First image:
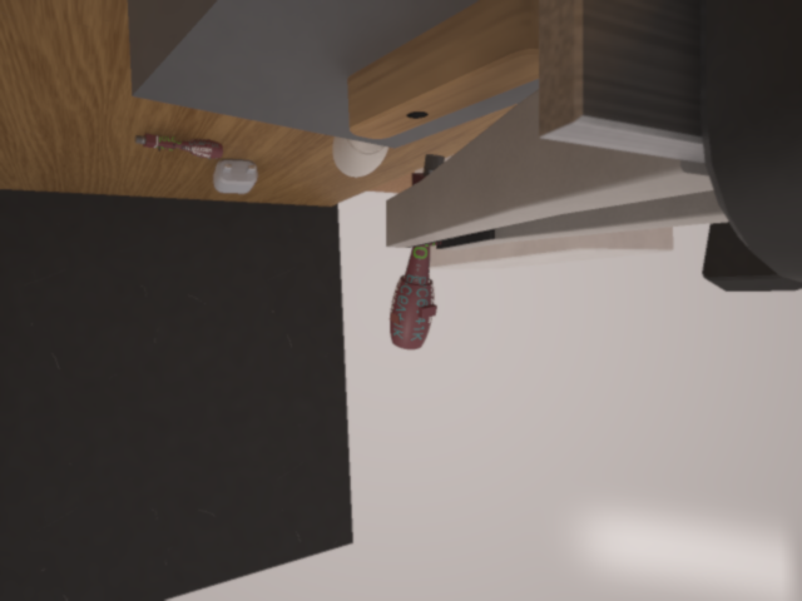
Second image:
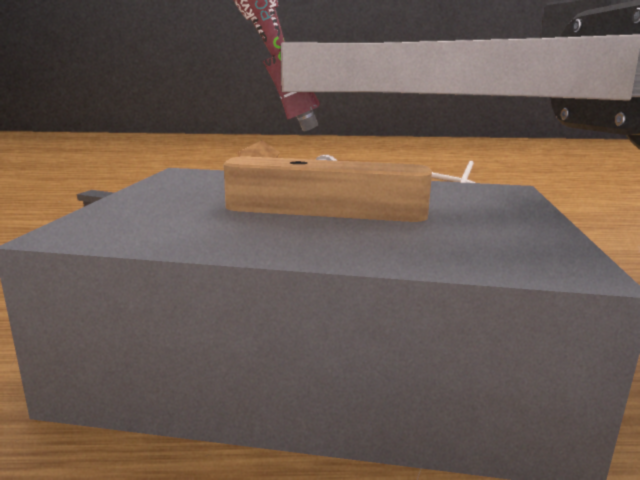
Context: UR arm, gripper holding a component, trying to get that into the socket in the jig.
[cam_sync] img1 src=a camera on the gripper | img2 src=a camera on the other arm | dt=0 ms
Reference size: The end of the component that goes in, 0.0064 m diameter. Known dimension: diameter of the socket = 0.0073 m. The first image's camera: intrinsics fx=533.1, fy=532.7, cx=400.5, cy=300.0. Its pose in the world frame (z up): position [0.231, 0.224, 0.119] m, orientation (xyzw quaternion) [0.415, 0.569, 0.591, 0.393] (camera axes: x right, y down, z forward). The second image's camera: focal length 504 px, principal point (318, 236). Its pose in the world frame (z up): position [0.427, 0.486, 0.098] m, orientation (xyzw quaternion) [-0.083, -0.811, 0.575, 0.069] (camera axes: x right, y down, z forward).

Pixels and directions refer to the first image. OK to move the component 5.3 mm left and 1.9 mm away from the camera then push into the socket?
No. Tilt the component's back end 11.0° right and 21.2° towards the camera, pivoting on its tip. Then make that move, and guide it straight in.
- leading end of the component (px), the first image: (435, 155)
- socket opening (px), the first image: (417, 115)
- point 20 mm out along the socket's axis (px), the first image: (420, 176)
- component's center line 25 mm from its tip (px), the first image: (424, 230)
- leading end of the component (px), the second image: (310, 127)
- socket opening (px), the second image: (298, 162)
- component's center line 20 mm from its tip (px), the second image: (289, 76)
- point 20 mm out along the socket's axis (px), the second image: (298, 110)
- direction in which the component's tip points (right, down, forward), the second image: [0.38, 0.85, 0.36]
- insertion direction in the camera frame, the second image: [-0.02, 0.94, 0.33]
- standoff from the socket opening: 14.1 mm
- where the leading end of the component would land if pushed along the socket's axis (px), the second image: (310, 164)
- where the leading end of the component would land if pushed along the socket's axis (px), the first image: (433, 111)
